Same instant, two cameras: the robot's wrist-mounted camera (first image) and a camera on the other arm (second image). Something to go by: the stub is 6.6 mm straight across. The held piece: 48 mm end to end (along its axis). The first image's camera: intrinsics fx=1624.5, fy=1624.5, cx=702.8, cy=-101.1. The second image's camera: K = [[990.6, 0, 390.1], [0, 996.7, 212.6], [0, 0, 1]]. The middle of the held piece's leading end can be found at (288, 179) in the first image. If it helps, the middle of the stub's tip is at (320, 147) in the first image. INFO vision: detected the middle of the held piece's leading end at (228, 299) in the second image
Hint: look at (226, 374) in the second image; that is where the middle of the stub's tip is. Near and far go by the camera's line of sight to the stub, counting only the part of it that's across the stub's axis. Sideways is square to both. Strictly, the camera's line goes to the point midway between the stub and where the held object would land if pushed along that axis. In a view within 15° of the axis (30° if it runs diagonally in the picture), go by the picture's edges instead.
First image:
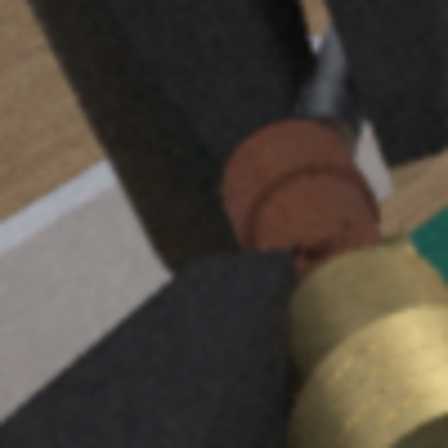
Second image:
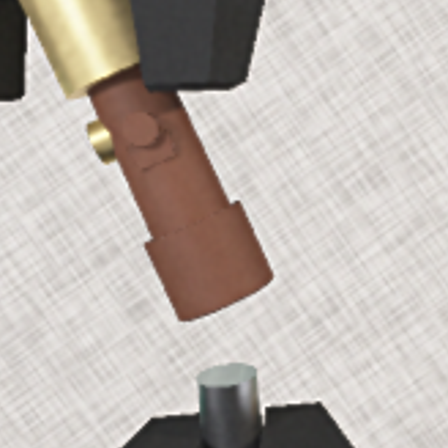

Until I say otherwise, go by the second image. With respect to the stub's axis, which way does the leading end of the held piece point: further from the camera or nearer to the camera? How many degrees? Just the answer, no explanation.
Nearer, 9°
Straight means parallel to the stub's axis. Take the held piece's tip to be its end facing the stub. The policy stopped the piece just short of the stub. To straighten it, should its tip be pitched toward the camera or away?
Its tip should be pitched away from the camera.
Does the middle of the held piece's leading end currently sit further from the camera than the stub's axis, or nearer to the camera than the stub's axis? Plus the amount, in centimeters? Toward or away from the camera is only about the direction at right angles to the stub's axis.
Nearer, 0.15 cm
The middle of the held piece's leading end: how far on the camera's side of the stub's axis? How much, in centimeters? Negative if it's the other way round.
0.15
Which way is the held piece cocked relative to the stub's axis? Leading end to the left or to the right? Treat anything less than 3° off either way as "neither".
Right
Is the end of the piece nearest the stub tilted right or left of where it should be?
right
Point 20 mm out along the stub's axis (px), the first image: (285, 254)
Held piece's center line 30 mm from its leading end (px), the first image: (384, 363)
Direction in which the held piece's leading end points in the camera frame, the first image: [-0.44, -0.27, 0.86]
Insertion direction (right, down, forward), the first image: [-0.09, -0.27, 0.96]
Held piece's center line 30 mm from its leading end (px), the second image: (103, 30)
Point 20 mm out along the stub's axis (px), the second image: (207, 191)
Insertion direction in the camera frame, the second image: [0.06, 0.97, 0.22]
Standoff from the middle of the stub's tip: 0.87 cm
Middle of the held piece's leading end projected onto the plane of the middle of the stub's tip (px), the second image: (236, 378)
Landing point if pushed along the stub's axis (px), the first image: (303, 137)
